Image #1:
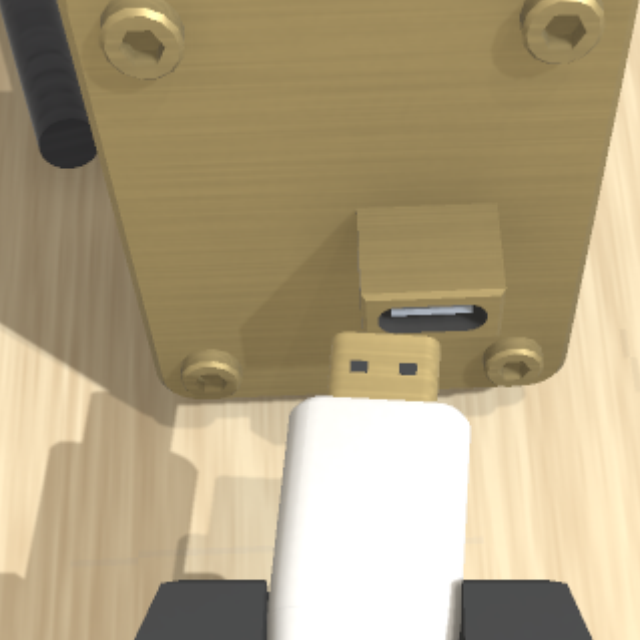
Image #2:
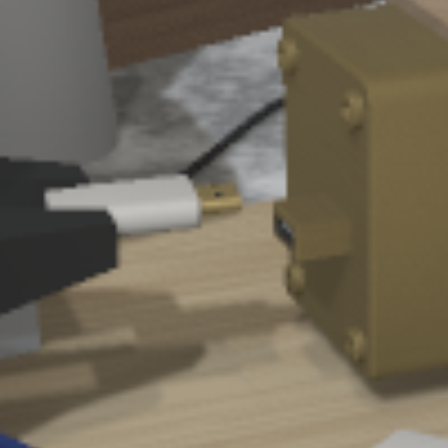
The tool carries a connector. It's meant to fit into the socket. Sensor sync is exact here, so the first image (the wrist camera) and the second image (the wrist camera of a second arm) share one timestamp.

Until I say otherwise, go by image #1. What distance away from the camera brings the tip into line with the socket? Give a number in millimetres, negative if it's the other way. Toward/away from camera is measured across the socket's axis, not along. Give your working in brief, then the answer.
Image #1: tip at x=386, y=342, socket at x=432, y=319
Image #2: tip at x=237, y=196, socket at x=284, y=231
Let g be the gap along the axis, d the offset away from image #1's camera, and s the offset to the right in image #1
s ≈ -3.8 mm
In image #1 it looks 1.3 mm out along the axis: 0.78 g + 0.63 d + 0.01 s = 1.3
In image #2 it looks -6.3 mm across the axis (down is positive): 0.95 d + 0.32 s = -6.3
Solving: g = 6.0 mm, d = -5.4 mm
Answer: 5.4

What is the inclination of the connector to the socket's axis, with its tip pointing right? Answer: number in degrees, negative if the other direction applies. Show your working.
Tip at x=386, y=342
20 mm back along its center line: x=367, y=574
If it were straight, that would be at x=400, y=574
The difference has a component of 32.9 px left
At about 14.2 px/mm, that's 32.9 / 14.2 = 2.3 mm
Its tail end leans asin(2.3 / 20) = 7° that way, so its tip points right
Answer: 7

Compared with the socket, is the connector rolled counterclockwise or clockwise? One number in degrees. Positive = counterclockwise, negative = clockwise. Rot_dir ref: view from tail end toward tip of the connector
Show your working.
Across its tip, its midline runs from x=332, y=339 to x=440, y=345
Matched to the socket, that would run from x=332, y=339 to x=440, y=345
So it's rolled about 0°
Answer: 0

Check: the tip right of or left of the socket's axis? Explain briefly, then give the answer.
Tip at x=386, y=342, socket at x=432, y=319
Gap along the axis ≈ 6.1 mm
Pushed straight in, it lands at x=382, y=277
Its miss has a component of 47.2 px left
Scale that way ≈ 12.53 px/mm
Offset = 47.2 / 12.53 = 3.8 mm
Answer: left

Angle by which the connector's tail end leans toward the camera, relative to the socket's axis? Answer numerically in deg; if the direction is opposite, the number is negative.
1
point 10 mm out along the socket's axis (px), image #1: x=440, y=422
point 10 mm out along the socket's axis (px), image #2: x=223, y=240
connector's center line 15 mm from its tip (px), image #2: x=143, y=206
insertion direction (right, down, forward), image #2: [0.94, -0.22, 0.25]
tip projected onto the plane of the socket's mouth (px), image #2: x=274, y=190

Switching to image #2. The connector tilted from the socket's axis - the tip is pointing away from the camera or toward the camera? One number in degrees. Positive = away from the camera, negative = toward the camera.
-6

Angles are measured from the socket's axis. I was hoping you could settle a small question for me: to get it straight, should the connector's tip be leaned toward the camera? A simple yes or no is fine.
No
